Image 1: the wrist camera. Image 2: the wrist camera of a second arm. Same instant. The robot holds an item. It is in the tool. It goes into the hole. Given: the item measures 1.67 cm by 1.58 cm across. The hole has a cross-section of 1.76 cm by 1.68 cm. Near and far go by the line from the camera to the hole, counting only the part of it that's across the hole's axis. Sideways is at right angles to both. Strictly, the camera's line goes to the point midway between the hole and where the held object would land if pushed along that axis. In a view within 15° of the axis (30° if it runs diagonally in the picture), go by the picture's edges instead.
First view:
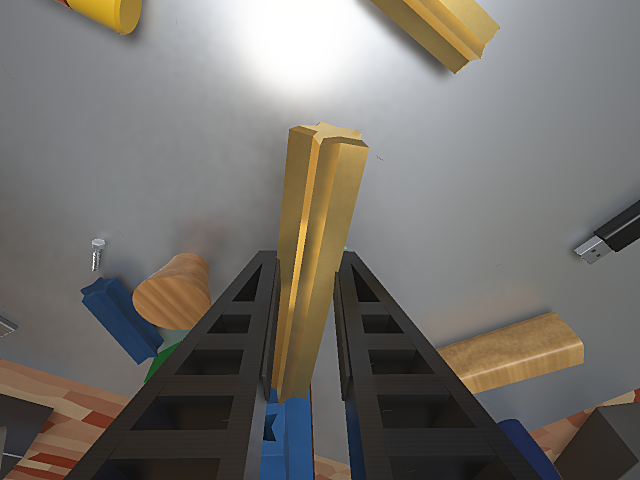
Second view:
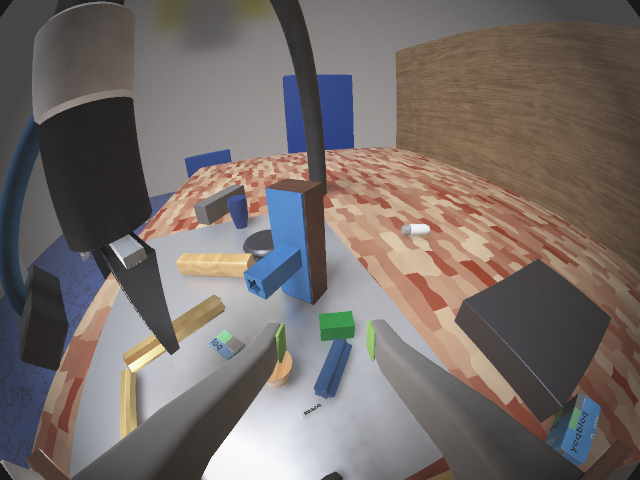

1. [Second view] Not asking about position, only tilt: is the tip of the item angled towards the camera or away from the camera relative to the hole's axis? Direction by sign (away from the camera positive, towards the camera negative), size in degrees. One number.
-6
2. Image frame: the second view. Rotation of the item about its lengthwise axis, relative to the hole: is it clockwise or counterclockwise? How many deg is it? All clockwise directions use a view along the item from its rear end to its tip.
clockwise, 2°
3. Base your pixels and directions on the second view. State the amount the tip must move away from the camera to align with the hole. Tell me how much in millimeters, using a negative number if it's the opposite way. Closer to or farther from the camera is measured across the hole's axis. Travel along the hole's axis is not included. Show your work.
The second view: tip at [220, 302], hole at [254, 286]
The first view: tip at [287, 385], hole at [259, 427]
Let g be the gap along the axis, d the offset away from the second view's camera, and s the offset downward in the second view
s ≈ -7.6 mm
In the second view it looks 30.2 mm out along the axis: 0.88 g + 0.47 d + 0.01 s = 30.2
In the first view it looks 12.8 mm across the axis (right is positive): 0.89 d - 0.46 s = 12.8
Solving: g = 28.8 mm, d = 10.5 mm
Answer: -10.5
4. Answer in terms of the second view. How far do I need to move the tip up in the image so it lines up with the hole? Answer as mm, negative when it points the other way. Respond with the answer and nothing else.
-7.6
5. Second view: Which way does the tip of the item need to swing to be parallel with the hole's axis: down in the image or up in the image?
up
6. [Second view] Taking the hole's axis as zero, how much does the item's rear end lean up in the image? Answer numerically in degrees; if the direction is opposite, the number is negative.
5
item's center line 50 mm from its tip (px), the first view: [304, 288]
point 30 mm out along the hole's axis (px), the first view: [252, 389]
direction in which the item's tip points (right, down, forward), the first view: [-0.15, 0.82, 0.55]
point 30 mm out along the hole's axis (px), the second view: [228, 307]
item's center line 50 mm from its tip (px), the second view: [171, 335]
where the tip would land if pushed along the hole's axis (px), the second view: [244, 283]
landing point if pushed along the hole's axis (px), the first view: [289, 421]
